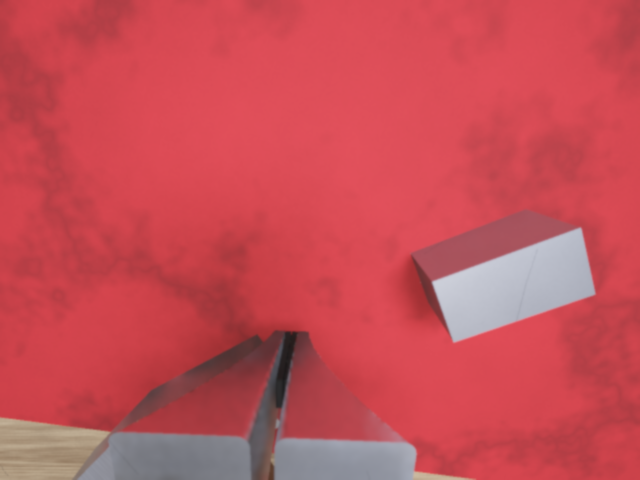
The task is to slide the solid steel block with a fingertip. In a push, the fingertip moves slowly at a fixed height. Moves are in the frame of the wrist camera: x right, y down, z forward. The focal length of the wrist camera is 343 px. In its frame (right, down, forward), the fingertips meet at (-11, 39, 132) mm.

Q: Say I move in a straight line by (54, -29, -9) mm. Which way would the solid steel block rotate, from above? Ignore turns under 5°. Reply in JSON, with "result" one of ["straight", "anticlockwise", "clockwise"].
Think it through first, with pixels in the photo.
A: The push goes from (291, 342) to (441, 269).
In the photo, it goes mostly right.
The center of mass is at (492, 271).
The push's line passes above the center of mass.
Pushing right, above the center of mass, turns it clockwise.
Answer: {"result": "clockwise"}
